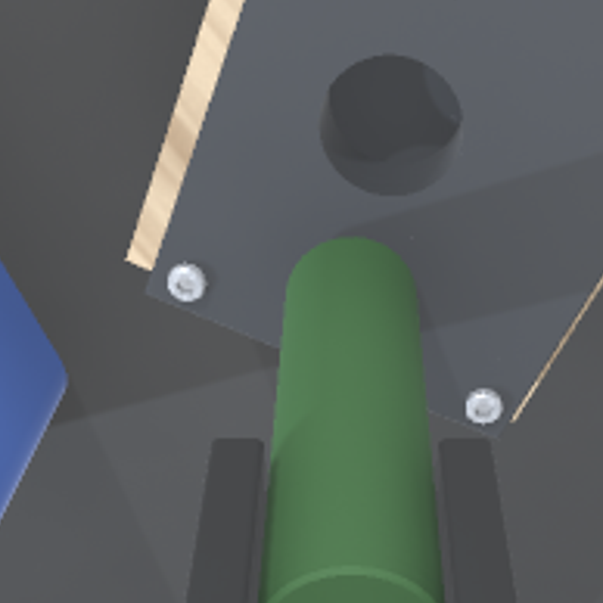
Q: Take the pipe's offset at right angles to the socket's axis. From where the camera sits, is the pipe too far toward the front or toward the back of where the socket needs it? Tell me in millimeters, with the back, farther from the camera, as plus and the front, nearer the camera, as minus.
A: +25.4 mm

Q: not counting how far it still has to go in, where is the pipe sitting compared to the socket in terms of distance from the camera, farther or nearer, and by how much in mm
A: farther, 25.4 mm

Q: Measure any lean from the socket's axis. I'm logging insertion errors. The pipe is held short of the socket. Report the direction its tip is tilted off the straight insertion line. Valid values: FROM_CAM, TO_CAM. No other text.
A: FROM_CAM

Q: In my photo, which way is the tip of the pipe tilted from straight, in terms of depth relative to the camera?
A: Away from the camera

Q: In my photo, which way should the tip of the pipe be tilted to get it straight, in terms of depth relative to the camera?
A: Toward the camera

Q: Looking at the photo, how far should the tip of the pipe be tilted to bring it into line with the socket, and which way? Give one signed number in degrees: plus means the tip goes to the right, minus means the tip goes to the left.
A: 6°
